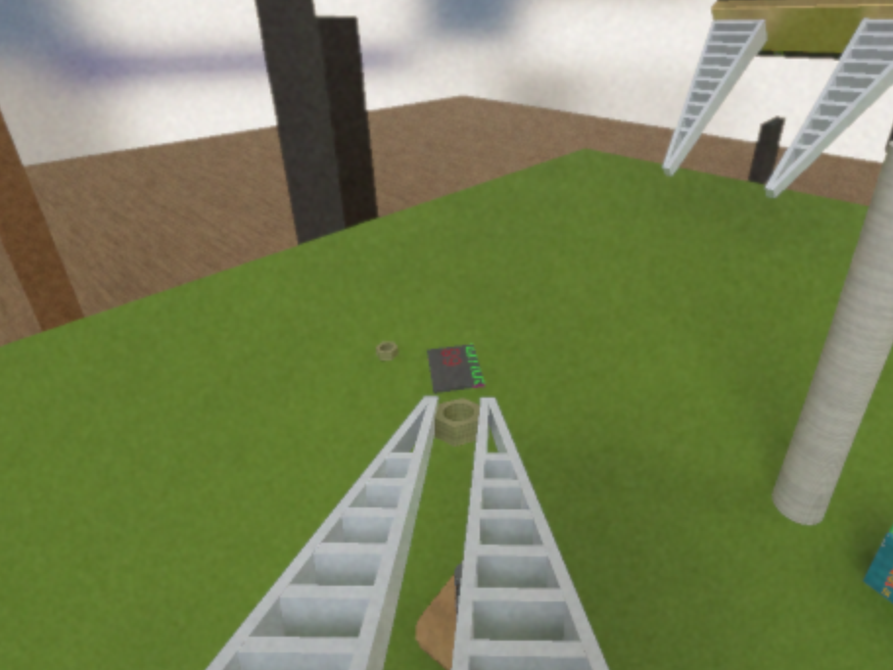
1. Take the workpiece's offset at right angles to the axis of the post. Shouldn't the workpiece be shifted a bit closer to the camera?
No
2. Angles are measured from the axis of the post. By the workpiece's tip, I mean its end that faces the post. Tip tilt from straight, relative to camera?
9° toward the camera.
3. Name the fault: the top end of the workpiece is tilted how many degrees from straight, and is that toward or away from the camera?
9 degrees away from the camera
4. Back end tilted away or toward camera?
away
